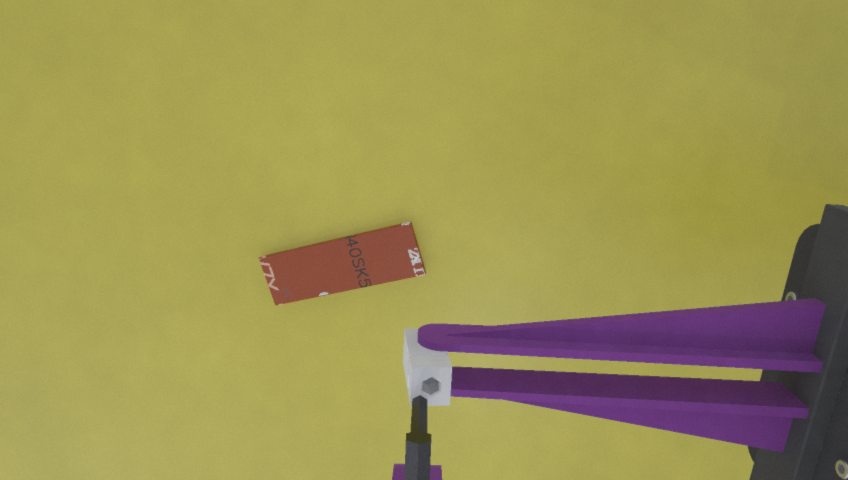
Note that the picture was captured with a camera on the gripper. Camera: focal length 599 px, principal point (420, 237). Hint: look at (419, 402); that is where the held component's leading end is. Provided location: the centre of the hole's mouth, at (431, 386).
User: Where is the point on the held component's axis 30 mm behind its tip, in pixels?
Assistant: (417, 462)
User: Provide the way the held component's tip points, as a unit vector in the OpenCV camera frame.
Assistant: [0.01, -0.15, 0.99]
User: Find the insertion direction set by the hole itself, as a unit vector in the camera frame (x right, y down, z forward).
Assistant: [-0.11, -0.30, 0.95]
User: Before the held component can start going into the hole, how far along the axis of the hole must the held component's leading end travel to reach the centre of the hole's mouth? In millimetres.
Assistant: 1 mm
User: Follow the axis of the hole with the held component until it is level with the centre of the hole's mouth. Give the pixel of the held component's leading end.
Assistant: (419, 401)
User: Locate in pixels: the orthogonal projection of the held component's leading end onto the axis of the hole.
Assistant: (431, 388)
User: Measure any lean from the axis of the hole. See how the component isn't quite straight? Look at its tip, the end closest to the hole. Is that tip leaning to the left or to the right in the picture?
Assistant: Right
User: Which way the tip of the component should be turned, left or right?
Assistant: It should be turned to the left.
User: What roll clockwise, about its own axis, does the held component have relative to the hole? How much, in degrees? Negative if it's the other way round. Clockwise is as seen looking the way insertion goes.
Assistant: 0
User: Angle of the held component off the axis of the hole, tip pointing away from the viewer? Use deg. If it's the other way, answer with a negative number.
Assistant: 10
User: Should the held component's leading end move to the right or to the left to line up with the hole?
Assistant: right
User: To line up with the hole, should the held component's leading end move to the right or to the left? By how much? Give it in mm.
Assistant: right, 4 mm
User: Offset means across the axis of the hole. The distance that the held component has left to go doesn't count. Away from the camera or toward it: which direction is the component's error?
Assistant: Away from the camera.
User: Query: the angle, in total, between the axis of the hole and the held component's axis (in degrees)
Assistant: 12°
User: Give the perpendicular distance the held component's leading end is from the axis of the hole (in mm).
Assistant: 5 mm
